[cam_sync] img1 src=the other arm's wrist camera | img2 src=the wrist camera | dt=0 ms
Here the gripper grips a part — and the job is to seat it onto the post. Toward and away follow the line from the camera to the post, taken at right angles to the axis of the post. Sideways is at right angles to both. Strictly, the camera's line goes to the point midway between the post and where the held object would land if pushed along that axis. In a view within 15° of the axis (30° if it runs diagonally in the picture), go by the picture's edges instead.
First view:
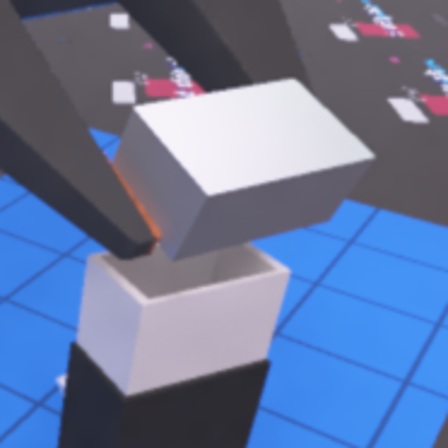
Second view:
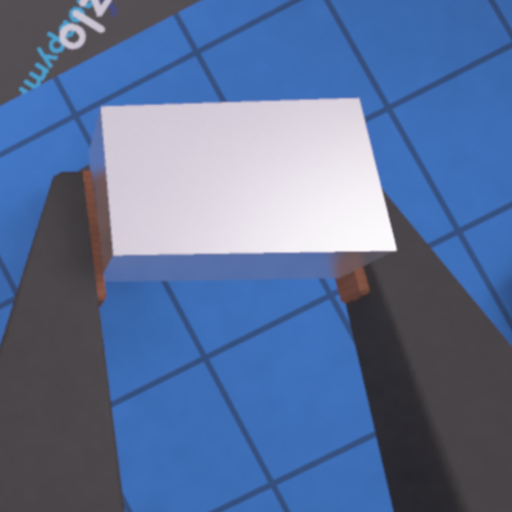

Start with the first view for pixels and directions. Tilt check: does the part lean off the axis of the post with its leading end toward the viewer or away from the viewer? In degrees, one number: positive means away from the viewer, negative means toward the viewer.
13
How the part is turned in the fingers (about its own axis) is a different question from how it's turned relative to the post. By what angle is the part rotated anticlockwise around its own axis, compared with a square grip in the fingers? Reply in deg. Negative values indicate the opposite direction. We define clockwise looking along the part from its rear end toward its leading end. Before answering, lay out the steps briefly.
Across its leading end, its midline runs from [183, 160] to [253, 242]
Square in the fingers, that would run from [182, 161] to [254, 241]
So it's rolled about 1° clockwise
So: -1
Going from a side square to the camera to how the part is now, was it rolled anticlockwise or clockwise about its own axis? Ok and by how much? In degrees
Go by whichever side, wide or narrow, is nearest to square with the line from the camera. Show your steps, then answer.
Across its leading end, its midline runs from [183, 160] to [253, 242]
Square to the camera, that would run from [162, 173] to [273, 226]
So it's rolled about 36° clockwise
So: 36° clockwise
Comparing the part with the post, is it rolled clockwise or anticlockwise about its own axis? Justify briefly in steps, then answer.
Across its leading end, its midline runs from [183, 160] to [253, 242]
Matched to the post, that would run from [186, 160] to [250, 242]
So it's rolled about 3° anticlockwise
So: Anticlockwise
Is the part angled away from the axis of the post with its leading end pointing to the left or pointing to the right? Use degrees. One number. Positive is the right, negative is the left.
-13
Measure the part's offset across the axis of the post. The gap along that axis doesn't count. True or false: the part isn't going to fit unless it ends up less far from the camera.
True
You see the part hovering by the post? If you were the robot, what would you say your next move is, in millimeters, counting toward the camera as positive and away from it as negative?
+4.9 mm
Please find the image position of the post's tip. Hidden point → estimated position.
[187, 262]
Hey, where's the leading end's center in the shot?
[217, 199]
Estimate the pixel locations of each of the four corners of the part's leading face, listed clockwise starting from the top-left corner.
[105, 177], [256, 145], [328, 222], [171, 263]
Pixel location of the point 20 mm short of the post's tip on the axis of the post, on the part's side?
[207, 167]
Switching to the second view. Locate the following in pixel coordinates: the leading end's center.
[207, 212]
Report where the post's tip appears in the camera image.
[218, 203]
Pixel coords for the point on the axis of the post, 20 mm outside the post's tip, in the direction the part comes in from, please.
[261, 201]
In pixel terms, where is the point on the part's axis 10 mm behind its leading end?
[226, 190]
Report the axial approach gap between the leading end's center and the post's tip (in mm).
11.7
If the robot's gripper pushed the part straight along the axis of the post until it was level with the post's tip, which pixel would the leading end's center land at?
[187, 212]
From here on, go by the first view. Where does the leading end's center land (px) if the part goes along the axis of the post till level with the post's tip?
[205, 253]
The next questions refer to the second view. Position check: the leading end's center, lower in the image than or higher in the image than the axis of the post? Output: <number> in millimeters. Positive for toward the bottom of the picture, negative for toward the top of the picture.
1.4
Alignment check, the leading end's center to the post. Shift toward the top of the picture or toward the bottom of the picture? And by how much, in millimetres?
1.4 mm up
